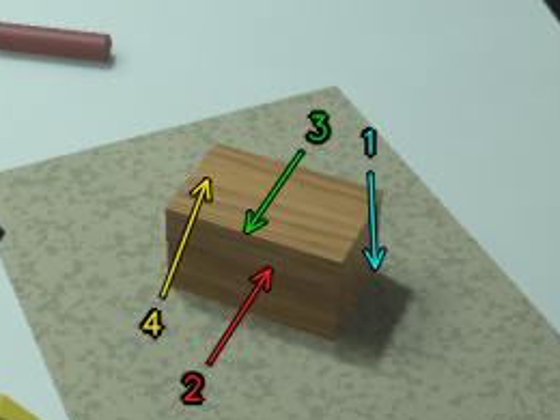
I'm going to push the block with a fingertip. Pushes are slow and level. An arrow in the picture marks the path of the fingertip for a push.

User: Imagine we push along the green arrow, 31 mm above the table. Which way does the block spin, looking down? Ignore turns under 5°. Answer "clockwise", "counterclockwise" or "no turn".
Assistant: counterclockwise

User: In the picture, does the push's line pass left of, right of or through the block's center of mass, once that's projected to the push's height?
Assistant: Left of it

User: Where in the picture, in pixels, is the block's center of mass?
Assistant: (273, 239)

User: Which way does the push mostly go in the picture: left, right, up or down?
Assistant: down

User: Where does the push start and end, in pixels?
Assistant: From (301, 152) to (247, 231)
